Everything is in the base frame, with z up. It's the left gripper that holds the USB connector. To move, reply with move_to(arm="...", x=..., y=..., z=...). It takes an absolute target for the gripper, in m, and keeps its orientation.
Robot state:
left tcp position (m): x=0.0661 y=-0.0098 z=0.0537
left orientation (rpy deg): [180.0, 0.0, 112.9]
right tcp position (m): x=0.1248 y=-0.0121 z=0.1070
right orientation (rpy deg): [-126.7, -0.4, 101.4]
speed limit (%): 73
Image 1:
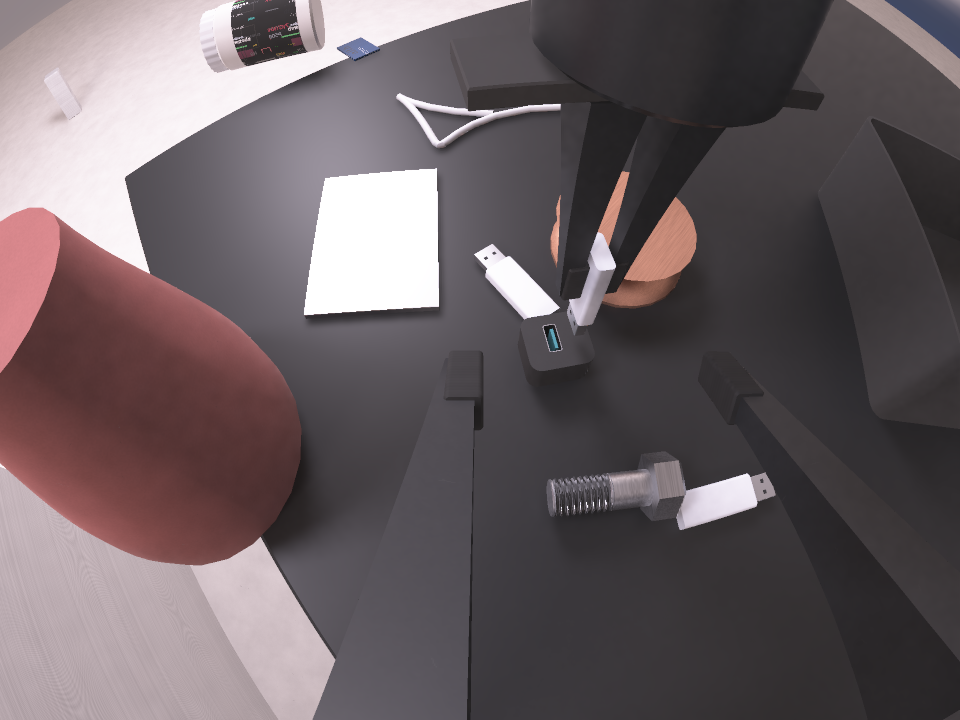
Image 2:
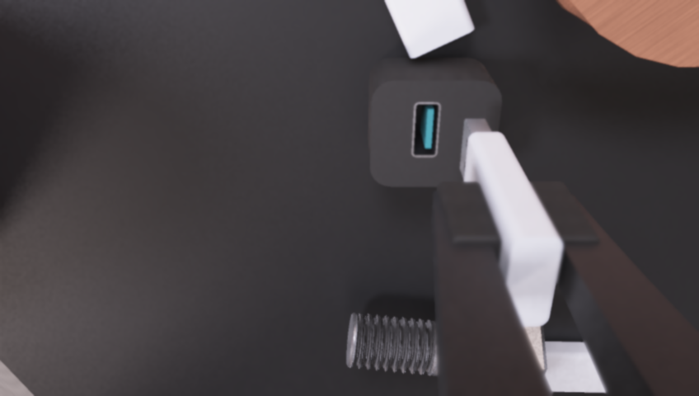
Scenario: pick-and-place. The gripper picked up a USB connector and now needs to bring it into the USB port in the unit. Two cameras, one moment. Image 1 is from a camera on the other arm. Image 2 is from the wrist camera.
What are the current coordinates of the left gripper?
x=0.0661 y=-0.0098 z=0.0537
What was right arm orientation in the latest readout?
[-126.7, -0.4, 101.4]
